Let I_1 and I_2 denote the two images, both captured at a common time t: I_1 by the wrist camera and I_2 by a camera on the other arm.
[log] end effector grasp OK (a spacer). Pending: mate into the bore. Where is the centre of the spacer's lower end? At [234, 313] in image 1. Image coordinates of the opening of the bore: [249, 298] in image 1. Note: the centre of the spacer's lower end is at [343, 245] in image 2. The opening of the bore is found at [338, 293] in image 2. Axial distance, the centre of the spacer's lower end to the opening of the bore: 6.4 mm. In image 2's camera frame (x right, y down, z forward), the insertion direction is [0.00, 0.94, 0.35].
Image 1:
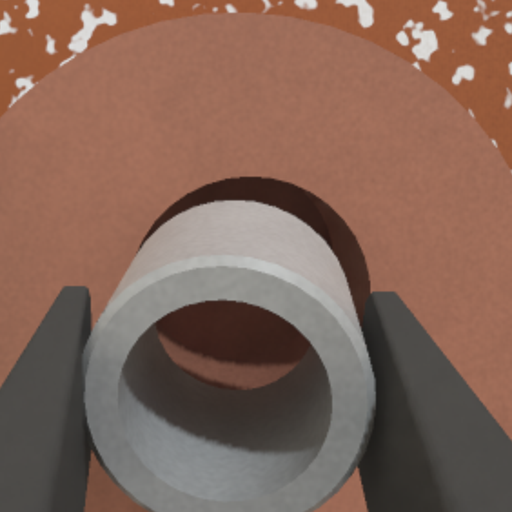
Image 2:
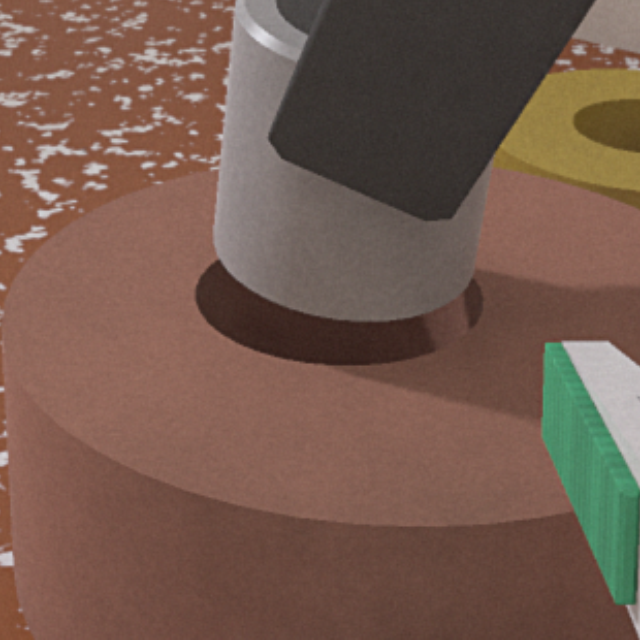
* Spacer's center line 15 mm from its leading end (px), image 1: [229, 359]
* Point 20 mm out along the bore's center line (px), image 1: [265, 337]
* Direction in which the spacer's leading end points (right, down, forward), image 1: [0.12, -0.22, 0.97]
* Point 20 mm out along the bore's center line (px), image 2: [343, 109]
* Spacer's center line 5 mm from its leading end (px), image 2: [349, 202]
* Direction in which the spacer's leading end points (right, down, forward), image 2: [-0.08, 0.89, 0.45]
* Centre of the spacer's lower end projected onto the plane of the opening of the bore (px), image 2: [342, 303]
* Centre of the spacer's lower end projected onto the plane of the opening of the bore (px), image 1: [231, 301]
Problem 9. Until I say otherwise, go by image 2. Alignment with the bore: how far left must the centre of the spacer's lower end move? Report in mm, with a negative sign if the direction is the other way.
0.4
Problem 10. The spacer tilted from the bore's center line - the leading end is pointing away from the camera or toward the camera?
Away
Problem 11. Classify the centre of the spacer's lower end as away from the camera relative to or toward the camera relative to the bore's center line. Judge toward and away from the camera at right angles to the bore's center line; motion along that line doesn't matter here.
Toward
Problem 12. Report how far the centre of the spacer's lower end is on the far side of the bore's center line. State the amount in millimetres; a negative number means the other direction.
-2.1
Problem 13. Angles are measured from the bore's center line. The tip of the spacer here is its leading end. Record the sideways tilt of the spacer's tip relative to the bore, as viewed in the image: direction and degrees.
Left, 5.3°
